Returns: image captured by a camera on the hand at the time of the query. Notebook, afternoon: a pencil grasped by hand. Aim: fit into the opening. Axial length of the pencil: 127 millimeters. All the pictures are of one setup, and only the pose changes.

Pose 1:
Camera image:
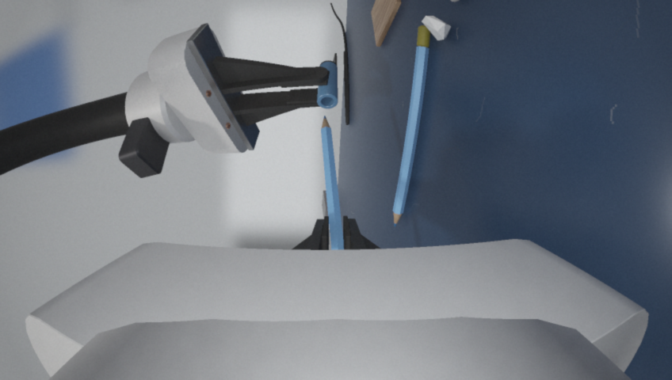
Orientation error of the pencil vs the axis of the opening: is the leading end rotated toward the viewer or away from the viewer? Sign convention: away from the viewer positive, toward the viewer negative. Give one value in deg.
-3
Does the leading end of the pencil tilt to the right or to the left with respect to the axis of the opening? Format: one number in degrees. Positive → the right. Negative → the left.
-5
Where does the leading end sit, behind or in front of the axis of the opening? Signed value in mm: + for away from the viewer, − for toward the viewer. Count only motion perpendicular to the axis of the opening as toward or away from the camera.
3.6
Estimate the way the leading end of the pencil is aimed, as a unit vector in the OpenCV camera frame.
[-0.10, -0.91, 0.40]

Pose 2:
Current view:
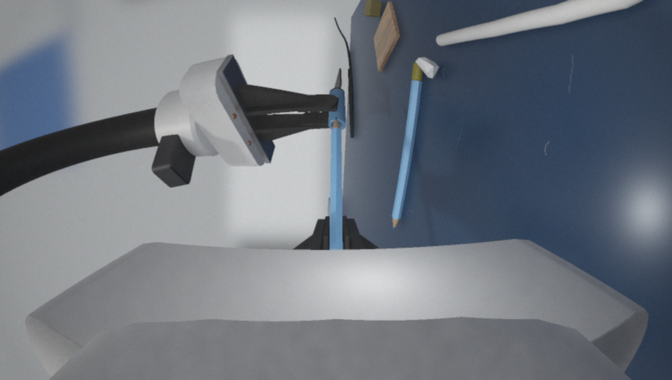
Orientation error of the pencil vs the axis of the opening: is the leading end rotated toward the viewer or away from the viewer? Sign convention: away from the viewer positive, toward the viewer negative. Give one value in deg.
-3
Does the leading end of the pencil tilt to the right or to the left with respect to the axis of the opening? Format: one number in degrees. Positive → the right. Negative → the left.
0
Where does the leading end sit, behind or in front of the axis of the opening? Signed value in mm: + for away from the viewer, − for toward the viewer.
-27.9
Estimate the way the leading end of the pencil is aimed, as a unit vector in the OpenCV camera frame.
[0.00, -0.90, 0.43]

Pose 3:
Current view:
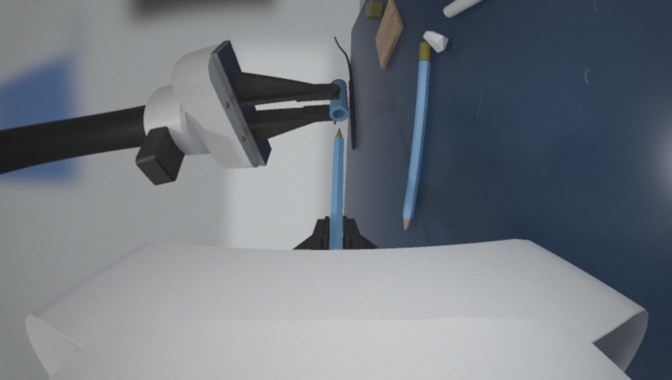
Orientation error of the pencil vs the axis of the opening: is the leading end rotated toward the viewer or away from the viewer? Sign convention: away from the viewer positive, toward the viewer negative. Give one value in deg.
-2
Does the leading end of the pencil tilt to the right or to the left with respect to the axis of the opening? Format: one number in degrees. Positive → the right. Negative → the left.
2
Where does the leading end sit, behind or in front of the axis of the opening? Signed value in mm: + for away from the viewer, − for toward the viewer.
2.7
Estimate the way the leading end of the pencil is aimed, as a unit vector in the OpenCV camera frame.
[0.03, -0.83, 0.56]
